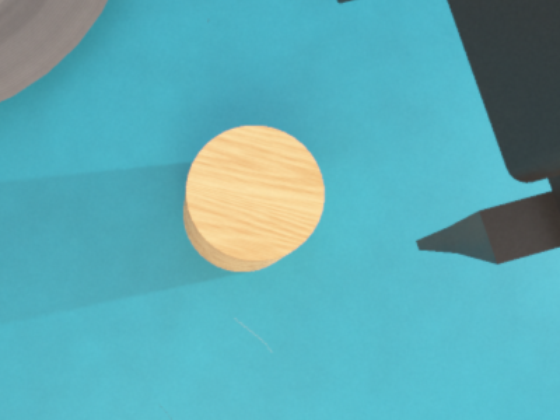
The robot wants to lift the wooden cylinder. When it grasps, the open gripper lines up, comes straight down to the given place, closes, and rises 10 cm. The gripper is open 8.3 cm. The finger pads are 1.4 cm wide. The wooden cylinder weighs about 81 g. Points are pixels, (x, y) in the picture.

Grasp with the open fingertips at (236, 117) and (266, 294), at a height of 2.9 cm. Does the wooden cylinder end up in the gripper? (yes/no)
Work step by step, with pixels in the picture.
Way in: clear.
The fingers overlap it by 2.2 cm from their tips.
Width at the pads: 5.7 cm
Once gripped, the pads press on it head-on.
Weight: about 81 g
Center of mass: (247, 203), 0.1 cm horizontally from the middle of where it's gripped
The pads can hold that.
Answer: yes
